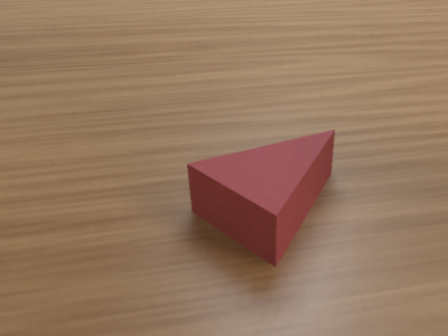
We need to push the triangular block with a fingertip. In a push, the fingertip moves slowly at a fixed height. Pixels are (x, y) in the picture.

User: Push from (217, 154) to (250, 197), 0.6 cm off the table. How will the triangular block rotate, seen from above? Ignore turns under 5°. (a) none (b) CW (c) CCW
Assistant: c
